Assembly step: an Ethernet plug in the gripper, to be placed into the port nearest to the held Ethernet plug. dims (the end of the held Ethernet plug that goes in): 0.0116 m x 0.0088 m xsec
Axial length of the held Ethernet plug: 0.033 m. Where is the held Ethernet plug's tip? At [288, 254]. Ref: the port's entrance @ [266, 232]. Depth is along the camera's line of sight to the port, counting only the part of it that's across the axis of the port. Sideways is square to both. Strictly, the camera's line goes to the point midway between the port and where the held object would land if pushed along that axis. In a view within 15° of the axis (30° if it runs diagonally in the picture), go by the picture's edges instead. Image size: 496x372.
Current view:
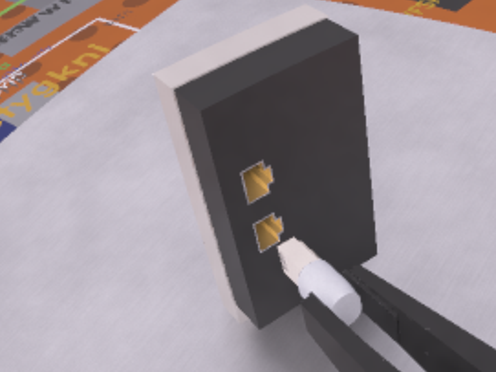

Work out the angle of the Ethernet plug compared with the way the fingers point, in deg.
4
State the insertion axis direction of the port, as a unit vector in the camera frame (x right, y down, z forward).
[-0.62, -0.56, 0.54]
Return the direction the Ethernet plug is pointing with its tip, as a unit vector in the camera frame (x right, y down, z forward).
[-0.58, -0.55, 0.60]
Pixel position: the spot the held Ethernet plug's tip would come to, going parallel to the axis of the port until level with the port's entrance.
[272, 239]
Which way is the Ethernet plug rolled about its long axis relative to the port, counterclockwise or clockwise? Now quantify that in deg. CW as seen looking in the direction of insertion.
1° counterclockwise
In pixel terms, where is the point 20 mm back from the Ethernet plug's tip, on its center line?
[322, 286]
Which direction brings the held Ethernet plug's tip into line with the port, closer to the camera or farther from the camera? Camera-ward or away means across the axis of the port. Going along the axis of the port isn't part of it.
Closer
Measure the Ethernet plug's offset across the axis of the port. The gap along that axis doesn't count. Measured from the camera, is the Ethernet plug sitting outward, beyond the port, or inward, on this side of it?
Outward
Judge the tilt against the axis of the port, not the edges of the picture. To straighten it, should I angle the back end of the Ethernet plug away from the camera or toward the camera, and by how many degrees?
Away from the camera, 4 degrees
